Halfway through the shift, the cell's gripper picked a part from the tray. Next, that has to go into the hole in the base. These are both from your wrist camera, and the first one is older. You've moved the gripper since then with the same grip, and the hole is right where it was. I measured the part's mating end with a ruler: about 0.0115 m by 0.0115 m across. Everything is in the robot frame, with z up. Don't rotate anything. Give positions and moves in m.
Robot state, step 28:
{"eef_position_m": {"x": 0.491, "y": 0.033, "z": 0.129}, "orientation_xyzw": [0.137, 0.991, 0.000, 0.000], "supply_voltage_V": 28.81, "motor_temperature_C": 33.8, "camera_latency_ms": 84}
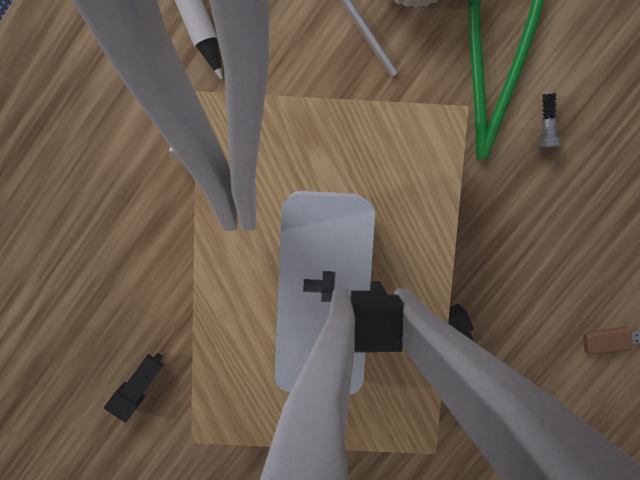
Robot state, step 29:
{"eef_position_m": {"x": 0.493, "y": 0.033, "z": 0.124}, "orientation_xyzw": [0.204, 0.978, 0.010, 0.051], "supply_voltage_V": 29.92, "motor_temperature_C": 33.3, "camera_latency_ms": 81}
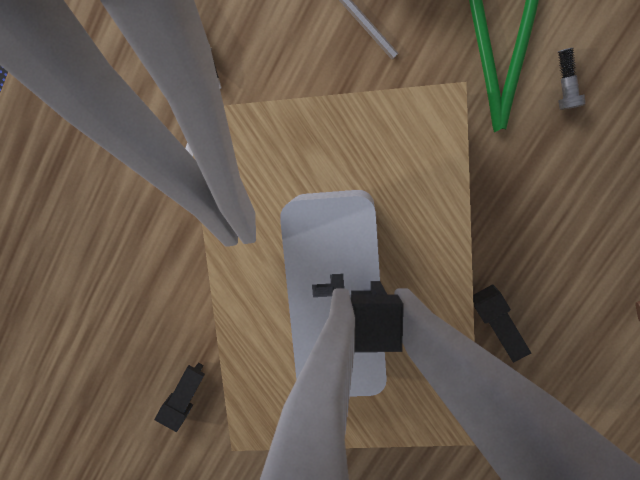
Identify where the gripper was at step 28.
{"x": 0.491, "y": 0.033, "z": 0.129}
